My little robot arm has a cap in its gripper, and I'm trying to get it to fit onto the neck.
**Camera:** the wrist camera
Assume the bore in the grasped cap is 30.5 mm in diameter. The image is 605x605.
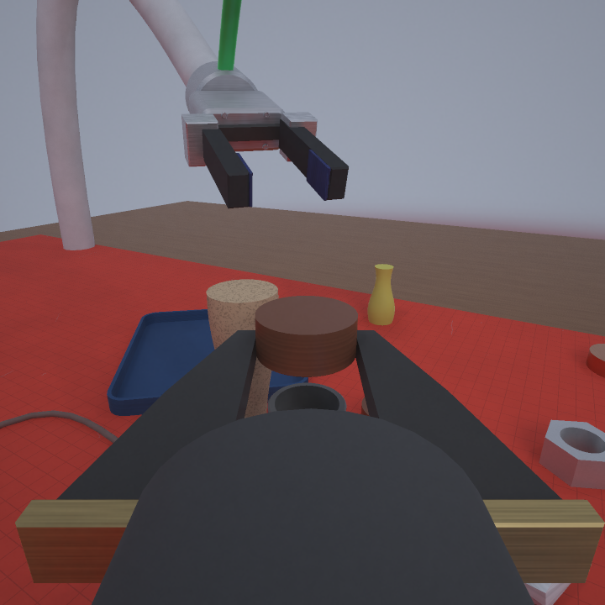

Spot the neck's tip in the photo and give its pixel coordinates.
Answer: (306, 402)
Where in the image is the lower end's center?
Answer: (306, 352)
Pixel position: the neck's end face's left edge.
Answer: (269, 402)
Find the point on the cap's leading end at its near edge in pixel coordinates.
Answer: (305, 377)
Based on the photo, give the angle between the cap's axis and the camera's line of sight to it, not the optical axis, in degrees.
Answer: 63°
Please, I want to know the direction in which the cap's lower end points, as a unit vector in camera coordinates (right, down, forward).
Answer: [0.00, 0.93, 0.36]
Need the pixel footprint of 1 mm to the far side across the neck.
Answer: 1.5
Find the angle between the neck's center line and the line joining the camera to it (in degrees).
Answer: 56°
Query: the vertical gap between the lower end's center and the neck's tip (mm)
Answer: 23 mm
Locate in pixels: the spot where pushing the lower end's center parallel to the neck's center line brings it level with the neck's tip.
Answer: (305, 406)
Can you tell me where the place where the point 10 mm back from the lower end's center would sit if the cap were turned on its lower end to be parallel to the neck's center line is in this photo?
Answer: (306, 325)
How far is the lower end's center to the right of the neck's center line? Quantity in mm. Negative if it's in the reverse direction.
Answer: 0
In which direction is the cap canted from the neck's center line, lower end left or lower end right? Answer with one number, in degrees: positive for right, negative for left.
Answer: 0
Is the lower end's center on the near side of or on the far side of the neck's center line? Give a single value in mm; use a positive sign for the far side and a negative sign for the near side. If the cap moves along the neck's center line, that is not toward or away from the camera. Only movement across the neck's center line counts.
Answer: -3
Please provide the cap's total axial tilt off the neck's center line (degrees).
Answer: 0°
